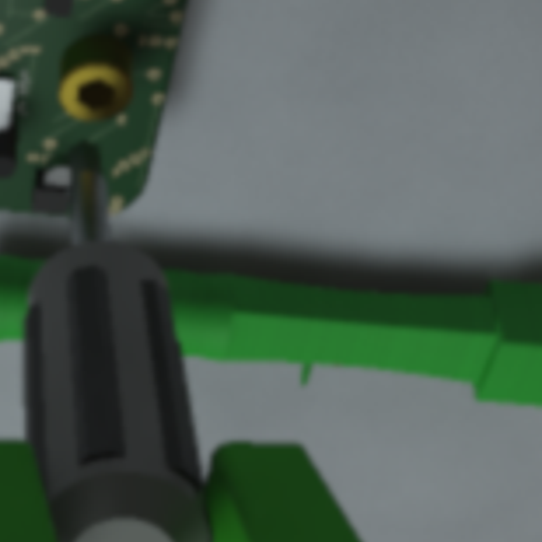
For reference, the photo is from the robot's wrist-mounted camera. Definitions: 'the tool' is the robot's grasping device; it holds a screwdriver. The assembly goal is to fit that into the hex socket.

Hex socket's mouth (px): [95, 94]
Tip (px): [84, 154]
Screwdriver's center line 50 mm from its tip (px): [103, 353]
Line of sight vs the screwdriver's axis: 25 deg
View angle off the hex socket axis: 38 deg
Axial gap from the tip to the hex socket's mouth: 2.2 mm
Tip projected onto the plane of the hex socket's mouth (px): [84, 143]
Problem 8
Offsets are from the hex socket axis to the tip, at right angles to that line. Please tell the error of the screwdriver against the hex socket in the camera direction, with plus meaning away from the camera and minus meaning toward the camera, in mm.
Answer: +8.1 mm
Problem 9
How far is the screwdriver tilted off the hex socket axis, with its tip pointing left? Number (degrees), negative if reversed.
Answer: +3
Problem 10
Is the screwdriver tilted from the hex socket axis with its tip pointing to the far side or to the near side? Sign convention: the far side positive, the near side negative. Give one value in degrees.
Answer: +15
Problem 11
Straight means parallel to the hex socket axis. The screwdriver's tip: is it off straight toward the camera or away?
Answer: Away, by 15°.
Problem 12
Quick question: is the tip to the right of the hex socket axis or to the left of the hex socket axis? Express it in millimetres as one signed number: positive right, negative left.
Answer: -1.2
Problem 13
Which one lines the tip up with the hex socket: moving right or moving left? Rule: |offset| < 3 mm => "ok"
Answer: ok
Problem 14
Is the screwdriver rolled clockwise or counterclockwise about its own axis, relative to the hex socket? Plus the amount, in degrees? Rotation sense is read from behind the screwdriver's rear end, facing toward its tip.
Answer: Can't tell exactly from this view: somewhere between 0 deg and 28 deg counterclockwise. A closer look or another angle would help.
